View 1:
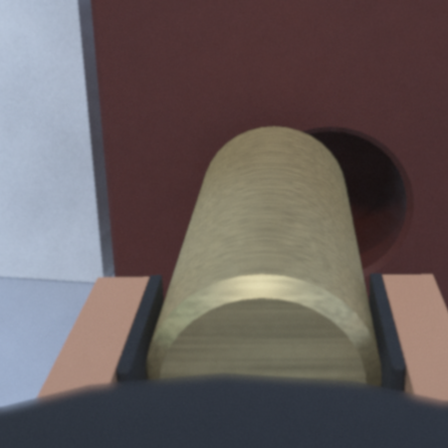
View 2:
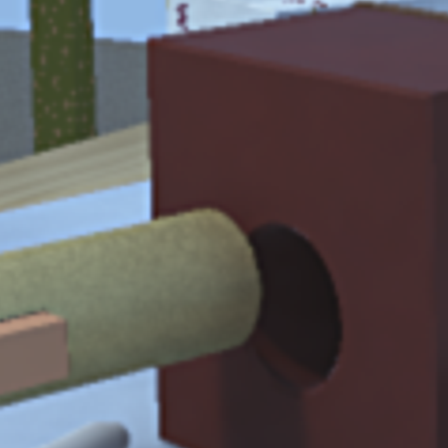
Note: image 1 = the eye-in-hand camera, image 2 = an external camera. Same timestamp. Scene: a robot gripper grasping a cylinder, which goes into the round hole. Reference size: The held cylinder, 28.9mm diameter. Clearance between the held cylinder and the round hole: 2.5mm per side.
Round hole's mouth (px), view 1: (329, 208)
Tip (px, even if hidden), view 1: (274, 192)
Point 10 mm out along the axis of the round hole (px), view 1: (332, 226)
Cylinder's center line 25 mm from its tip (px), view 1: (272, 239)
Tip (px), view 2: (224, 276)
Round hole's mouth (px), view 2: (284, 310)
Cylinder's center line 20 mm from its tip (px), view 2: (145, 295)
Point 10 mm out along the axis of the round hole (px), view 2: (246, 319)
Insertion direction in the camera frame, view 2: [0.73, -0.11, 0.67]
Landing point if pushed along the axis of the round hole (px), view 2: (249, 270)
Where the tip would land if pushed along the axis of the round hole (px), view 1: (275, 182)

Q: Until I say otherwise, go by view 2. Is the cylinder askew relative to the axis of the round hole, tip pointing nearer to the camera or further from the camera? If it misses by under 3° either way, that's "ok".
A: ok

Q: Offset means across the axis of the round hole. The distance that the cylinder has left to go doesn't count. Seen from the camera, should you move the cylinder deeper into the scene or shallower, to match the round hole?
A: Shallower

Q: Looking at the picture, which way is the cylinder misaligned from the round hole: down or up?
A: Up

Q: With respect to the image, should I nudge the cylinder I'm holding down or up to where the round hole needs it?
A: down
